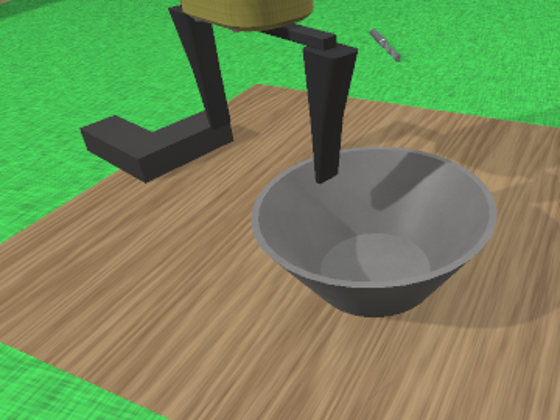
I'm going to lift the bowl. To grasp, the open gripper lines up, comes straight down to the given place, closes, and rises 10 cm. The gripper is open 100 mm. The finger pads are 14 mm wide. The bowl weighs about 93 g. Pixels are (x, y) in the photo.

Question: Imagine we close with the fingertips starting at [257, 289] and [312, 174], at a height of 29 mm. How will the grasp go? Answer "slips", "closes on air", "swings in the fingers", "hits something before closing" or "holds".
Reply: slips
